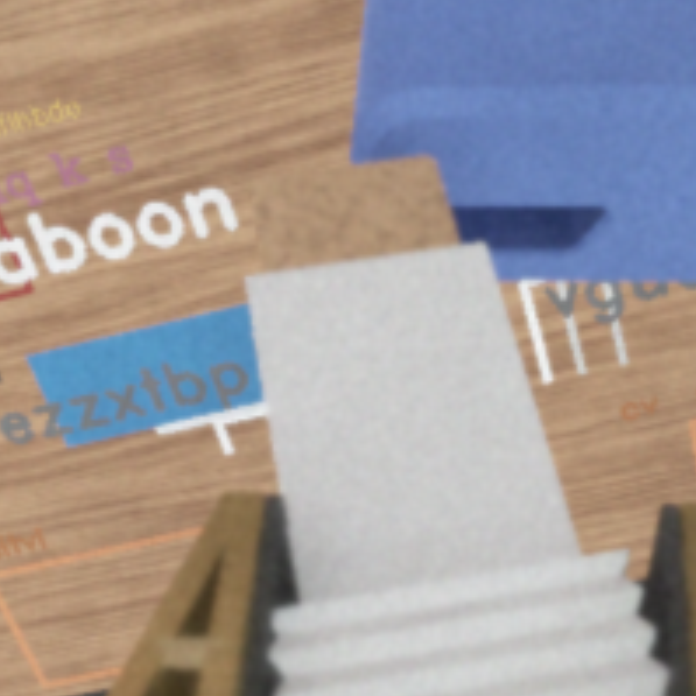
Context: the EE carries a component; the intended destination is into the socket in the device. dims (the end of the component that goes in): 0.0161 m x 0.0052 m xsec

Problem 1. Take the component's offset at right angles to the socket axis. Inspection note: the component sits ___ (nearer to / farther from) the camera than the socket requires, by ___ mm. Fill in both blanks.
Nearer to, 7.6 mm
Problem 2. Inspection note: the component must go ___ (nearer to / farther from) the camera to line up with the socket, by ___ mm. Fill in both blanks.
Farther from, 7.6 mm
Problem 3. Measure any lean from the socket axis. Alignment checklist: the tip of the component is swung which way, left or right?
left
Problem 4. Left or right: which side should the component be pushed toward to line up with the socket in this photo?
right
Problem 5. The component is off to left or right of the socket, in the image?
Left
